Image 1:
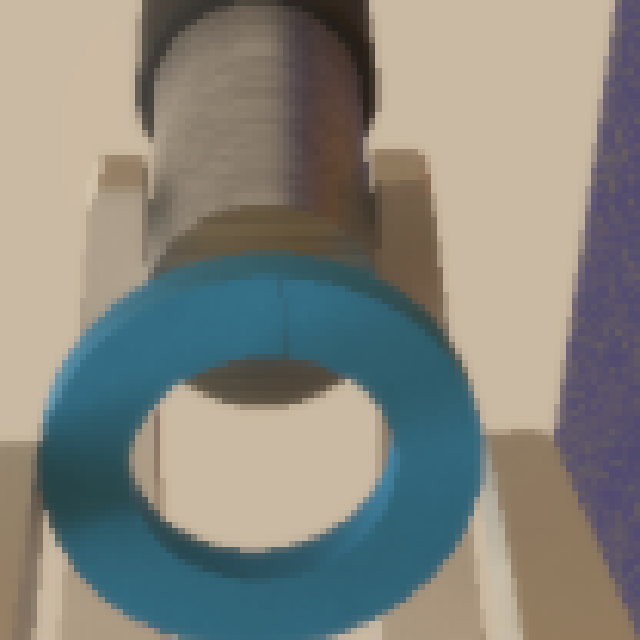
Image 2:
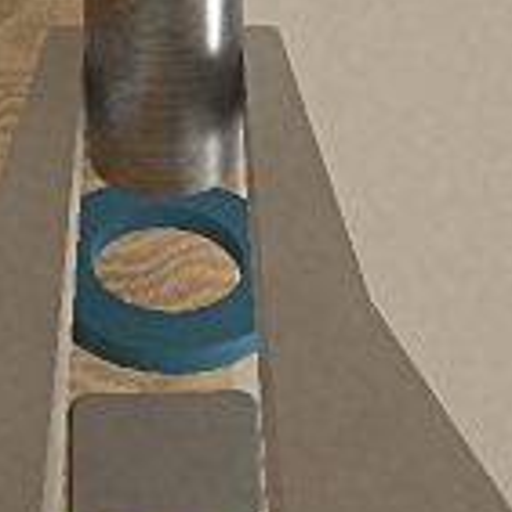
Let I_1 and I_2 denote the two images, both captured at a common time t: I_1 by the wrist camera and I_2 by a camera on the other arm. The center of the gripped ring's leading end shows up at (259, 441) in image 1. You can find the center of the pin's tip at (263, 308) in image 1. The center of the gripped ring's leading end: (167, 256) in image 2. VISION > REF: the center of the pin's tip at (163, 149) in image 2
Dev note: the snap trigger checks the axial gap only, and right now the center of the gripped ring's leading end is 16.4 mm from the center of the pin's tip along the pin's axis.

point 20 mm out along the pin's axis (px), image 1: (267, 449)
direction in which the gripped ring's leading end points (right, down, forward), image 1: [-0.05, -0.46, 0.88]
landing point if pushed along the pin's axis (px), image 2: (167, 158)
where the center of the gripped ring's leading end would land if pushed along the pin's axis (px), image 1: (257, 326)

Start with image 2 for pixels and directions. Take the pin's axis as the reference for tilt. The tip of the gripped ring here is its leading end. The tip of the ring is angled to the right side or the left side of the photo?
It is angled to the right side.

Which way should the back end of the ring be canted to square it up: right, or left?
It should be canted right.

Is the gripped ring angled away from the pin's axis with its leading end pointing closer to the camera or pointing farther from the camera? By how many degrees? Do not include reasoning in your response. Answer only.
closer, 1°

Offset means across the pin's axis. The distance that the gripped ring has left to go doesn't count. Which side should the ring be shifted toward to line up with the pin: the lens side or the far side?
the far side

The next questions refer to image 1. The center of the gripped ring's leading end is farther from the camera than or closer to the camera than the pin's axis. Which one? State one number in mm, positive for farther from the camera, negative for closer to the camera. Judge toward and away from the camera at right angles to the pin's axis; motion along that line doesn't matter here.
1.8

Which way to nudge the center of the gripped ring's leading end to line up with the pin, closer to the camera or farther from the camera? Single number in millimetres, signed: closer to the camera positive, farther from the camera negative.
1.8
